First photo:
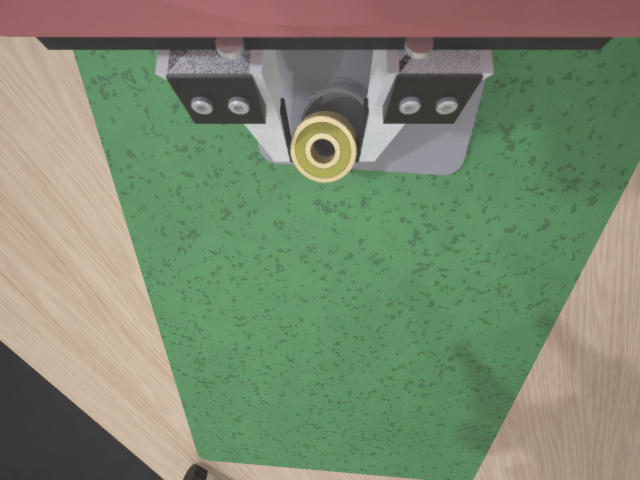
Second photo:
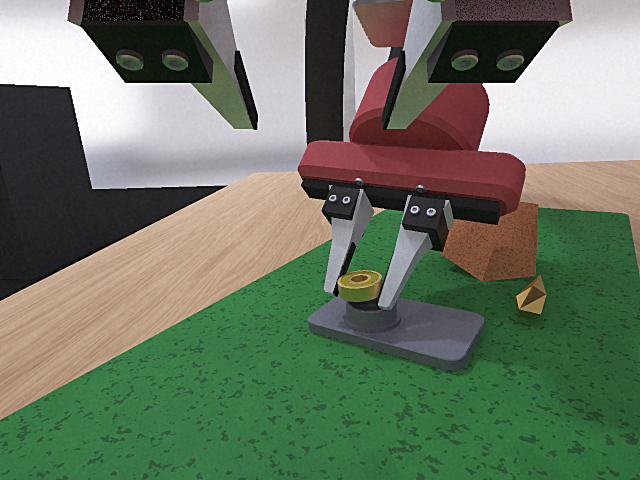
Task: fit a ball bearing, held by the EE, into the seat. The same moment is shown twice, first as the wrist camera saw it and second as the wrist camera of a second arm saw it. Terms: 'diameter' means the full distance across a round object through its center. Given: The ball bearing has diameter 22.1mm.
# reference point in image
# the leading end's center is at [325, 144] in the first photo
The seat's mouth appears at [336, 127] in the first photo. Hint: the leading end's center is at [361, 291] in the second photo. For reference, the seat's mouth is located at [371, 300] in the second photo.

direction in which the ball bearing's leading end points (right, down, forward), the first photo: [0.15, -0.56, 0.82]
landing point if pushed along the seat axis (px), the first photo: [327, 140]
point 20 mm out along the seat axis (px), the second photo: [370, 263]
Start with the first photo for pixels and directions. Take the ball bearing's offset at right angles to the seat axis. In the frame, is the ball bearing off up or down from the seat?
down
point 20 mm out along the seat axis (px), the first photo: [333, 143]
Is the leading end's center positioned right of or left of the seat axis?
left
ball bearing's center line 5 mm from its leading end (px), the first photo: [323, 149]
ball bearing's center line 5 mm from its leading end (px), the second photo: [360, 282]
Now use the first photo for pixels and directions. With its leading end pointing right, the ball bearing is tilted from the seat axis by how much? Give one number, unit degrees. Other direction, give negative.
4.5
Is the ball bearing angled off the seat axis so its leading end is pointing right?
yes
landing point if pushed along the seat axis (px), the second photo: [361, 302]
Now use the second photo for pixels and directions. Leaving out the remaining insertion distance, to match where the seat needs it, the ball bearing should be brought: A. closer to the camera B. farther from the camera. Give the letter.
B
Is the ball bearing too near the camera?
Yes
